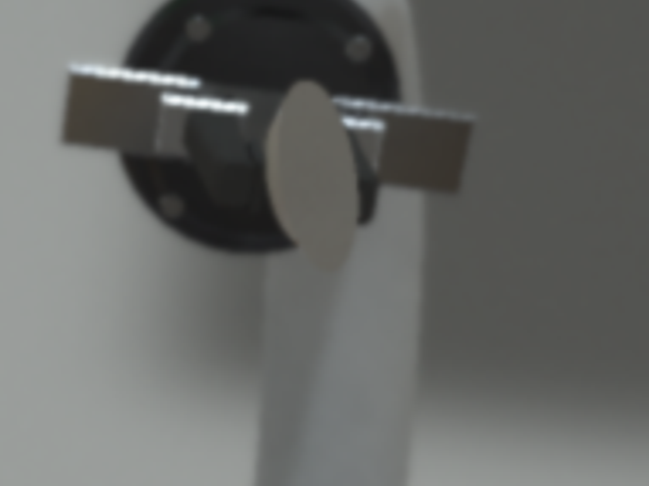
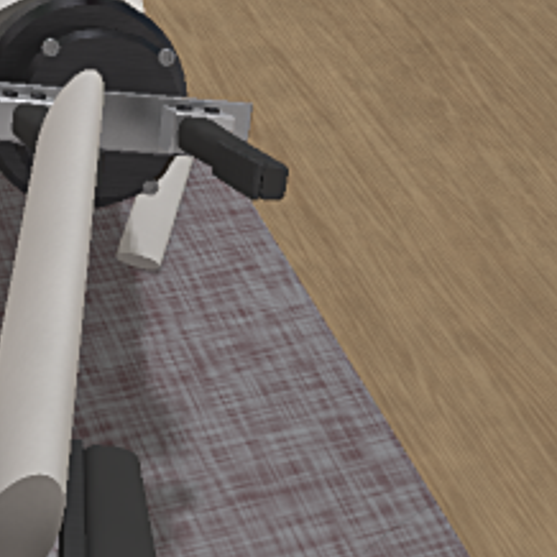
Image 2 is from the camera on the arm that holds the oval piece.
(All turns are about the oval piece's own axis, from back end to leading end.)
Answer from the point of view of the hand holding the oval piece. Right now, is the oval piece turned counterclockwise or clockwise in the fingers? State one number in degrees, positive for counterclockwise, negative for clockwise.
-18
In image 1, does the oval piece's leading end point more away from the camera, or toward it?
Toward
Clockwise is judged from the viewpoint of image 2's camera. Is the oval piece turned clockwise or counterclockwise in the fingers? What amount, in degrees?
Clockwise, 18°
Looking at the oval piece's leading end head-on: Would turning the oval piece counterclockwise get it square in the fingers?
No
